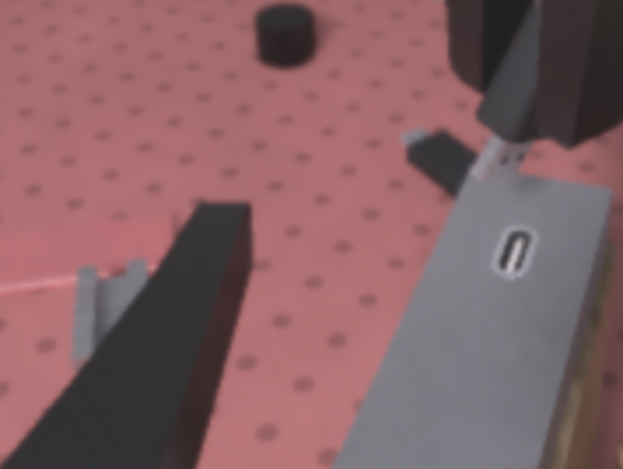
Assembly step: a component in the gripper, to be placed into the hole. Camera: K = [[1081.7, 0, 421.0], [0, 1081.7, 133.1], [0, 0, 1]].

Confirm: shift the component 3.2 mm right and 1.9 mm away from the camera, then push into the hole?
Not yet. Swing the component's rear end 25 degrees left and 13 degrees toward the camera, pivoting on its tip. Roll it 25 degrees counterclockwise, as seen from its rear end. Then make that move, and slide it straight in.

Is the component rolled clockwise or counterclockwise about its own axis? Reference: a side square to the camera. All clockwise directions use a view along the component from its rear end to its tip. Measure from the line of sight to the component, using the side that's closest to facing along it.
clockwise

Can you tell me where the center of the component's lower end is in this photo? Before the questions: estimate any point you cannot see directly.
(492, 175)

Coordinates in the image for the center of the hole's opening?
(515, 250)

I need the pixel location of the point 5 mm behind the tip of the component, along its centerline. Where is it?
(511, 141)

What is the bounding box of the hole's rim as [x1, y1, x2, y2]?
[498, 230, 531, 273]

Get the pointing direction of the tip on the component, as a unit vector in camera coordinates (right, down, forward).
[-0.43, 0.83, 0.36]

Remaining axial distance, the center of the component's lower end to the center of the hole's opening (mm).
13.1 mm

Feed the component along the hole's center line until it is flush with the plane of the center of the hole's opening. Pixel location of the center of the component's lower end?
(489, 259)

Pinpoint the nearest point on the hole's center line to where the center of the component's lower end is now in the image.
(519, 167)
